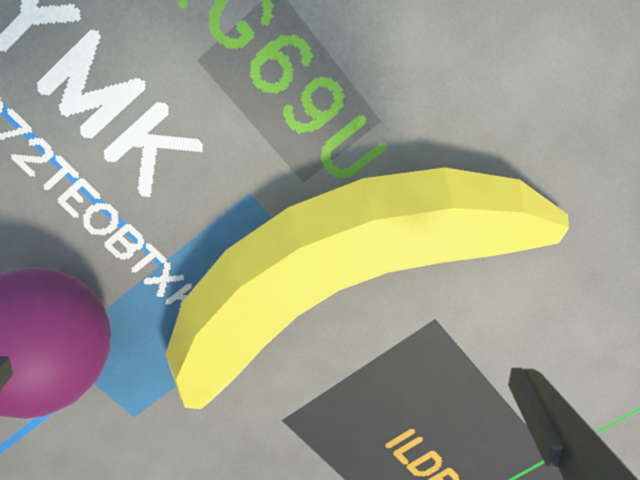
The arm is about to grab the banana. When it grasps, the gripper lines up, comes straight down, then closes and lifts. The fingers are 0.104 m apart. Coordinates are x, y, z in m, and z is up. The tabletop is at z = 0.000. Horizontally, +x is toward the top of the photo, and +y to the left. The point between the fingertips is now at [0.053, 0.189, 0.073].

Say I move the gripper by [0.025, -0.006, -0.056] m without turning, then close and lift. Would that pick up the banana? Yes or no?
No

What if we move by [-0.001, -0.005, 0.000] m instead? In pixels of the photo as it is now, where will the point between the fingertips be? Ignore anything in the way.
[285, 374]

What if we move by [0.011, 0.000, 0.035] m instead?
[240, 455]

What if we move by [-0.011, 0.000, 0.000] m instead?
[263, 413]

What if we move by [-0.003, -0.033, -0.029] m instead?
[399, 312]

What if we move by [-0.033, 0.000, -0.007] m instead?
[269, 463]
